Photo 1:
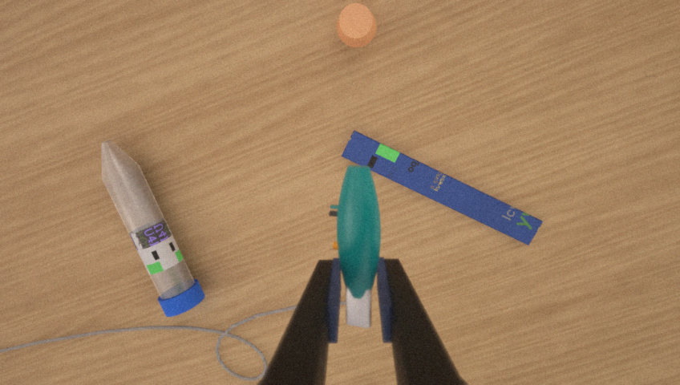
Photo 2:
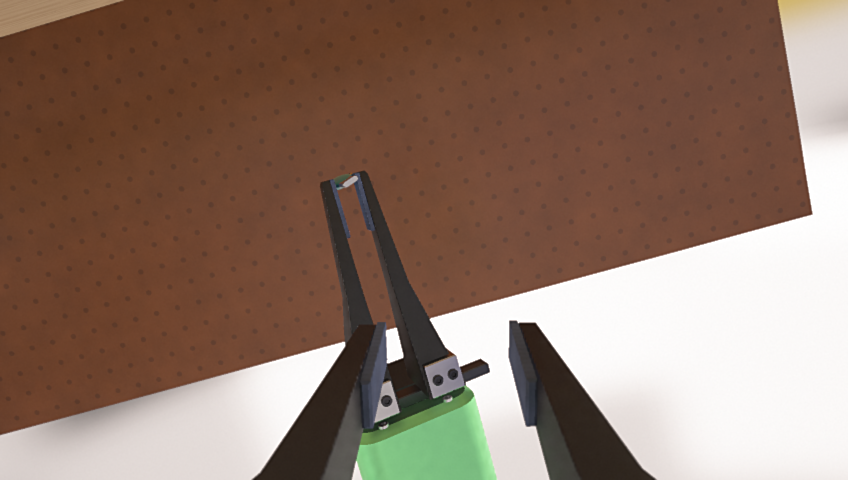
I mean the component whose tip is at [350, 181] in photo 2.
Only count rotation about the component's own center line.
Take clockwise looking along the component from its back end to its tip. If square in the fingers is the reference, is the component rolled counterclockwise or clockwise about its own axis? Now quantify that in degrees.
clockwise, 18°
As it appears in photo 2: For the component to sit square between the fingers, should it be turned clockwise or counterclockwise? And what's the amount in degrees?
clockwise, 18°
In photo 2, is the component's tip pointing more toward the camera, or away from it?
toward
